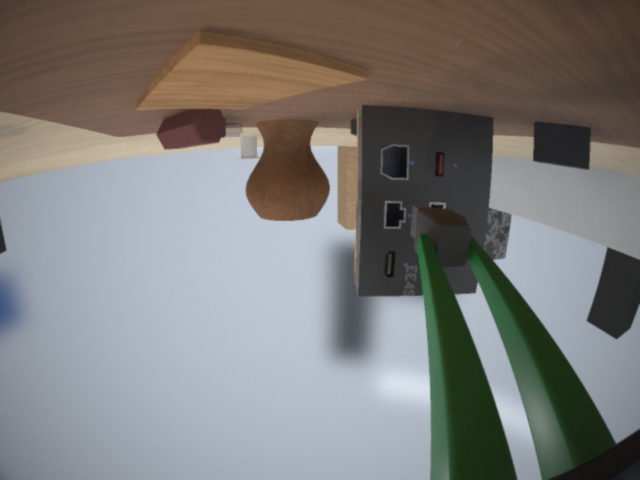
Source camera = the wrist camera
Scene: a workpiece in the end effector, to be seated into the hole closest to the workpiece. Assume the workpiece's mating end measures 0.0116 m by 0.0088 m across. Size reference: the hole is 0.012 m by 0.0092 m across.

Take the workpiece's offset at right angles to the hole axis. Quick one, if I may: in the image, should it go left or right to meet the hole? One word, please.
left

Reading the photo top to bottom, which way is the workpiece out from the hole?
Toward the top

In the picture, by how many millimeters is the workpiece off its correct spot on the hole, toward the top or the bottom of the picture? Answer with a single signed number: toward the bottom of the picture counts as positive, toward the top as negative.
-4.8 mm
